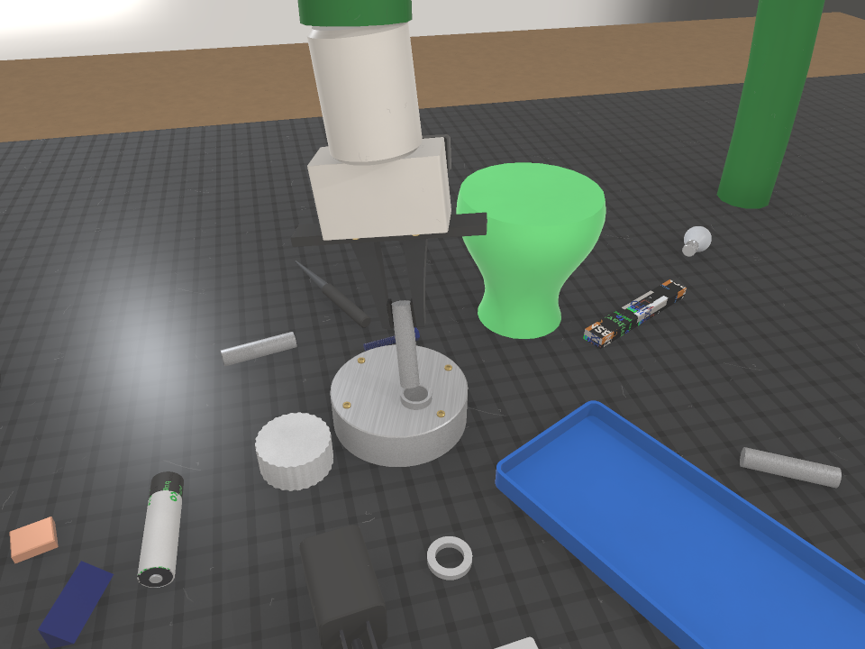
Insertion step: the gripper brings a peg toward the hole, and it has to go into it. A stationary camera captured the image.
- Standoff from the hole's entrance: 4 mm

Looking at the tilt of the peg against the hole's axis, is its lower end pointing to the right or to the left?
Right

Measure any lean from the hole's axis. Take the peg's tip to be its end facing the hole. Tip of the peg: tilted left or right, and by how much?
Right by 5°
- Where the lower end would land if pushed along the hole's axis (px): (410, 388)
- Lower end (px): (410, 384)

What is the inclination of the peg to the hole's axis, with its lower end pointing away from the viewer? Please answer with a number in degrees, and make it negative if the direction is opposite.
-19

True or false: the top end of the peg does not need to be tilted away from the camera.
True
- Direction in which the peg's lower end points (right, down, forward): [0.08, 0.95, 0.31]
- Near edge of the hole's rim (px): (416, 401)

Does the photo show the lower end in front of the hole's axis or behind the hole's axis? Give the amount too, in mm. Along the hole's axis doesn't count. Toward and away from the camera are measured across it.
4 mm behind

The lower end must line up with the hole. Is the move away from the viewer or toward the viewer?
Toward
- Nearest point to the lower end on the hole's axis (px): (416, 388)
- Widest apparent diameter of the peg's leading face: 19 px
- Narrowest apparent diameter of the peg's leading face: 8 px
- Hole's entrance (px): (416, 392)
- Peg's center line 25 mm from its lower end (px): (406, 347)
